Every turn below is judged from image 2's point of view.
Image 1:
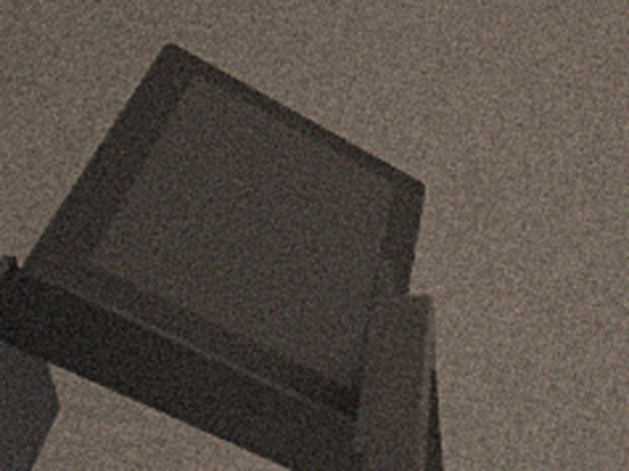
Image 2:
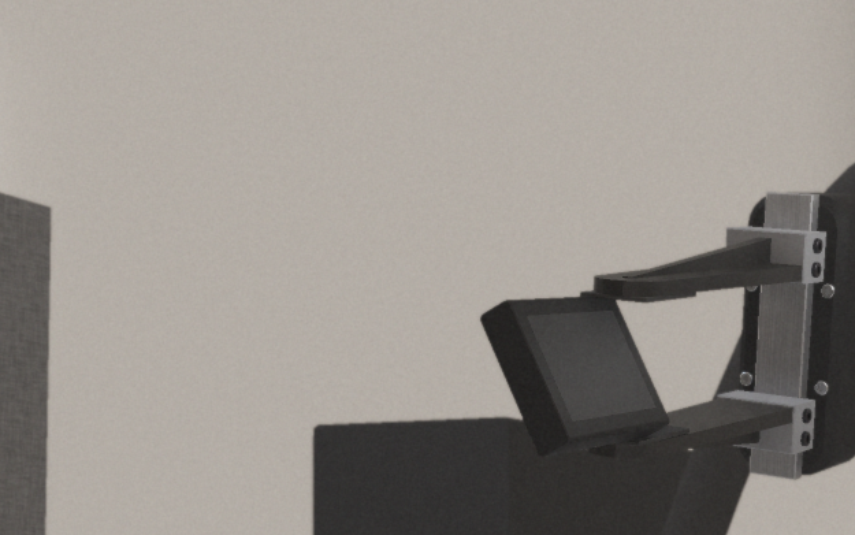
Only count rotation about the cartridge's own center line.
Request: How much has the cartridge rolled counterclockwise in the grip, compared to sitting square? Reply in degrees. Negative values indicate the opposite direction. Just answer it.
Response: 32
